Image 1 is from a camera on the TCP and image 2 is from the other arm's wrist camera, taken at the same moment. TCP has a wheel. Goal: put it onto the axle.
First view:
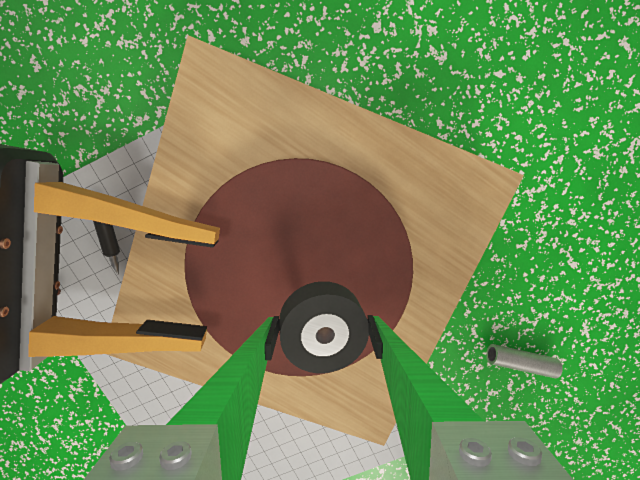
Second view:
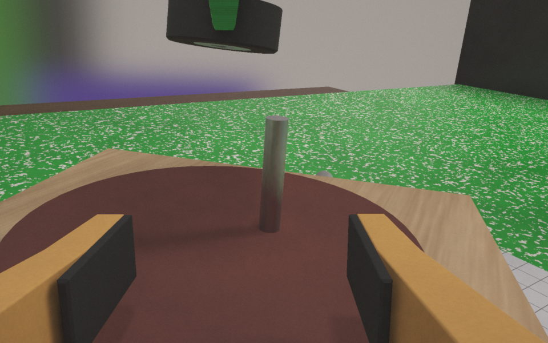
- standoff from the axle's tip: 0.0214 m
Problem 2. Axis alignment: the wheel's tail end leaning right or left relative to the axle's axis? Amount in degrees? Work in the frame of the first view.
right, 8°
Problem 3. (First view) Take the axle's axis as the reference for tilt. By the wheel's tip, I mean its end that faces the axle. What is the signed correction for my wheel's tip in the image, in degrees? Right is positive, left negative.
8°
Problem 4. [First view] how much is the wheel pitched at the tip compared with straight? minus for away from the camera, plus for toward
+4°
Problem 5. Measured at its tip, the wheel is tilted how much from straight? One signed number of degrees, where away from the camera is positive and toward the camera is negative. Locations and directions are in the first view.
-4°
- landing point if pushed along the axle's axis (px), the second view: [220, 108]
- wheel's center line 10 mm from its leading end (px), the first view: [323, 330]
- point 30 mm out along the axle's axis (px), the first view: [292, 364]
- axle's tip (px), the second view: [277, 117]
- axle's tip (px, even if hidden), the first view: [296, 332]
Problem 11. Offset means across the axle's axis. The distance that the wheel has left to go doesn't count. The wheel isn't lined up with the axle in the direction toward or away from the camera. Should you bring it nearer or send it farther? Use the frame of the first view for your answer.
Farther
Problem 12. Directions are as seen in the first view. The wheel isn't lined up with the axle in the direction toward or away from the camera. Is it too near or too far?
Too near
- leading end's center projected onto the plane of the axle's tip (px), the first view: [320, 300]
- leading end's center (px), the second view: [222, 46]
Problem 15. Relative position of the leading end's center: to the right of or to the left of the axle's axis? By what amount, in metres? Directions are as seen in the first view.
right, 0.0112 m
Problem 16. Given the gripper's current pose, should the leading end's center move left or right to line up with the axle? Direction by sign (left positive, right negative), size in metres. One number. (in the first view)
0.0112
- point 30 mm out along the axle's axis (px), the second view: [283, 25]
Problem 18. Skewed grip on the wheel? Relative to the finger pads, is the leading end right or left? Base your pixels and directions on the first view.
left
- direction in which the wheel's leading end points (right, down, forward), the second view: [-0.12, 0.97, 0.19]
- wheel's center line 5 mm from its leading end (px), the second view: [223, 31]
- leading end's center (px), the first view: [320, 318]
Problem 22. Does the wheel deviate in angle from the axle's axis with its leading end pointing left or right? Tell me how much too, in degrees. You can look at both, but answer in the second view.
left, 3°
